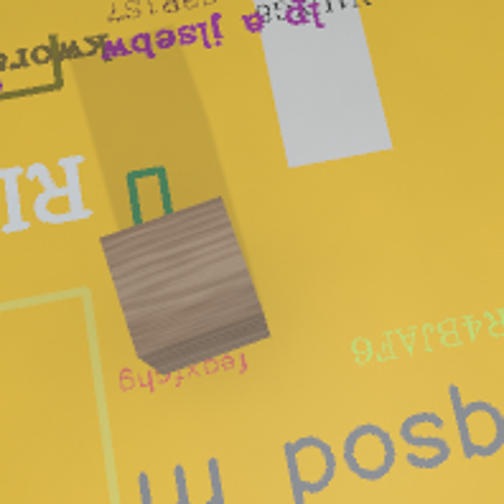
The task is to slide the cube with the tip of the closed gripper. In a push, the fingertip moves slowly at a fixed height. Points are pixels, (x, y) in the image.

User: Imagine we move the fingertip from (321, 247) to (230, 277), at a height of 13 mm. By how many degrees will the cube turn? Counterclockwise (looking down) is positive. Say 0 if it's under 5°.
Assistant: 0
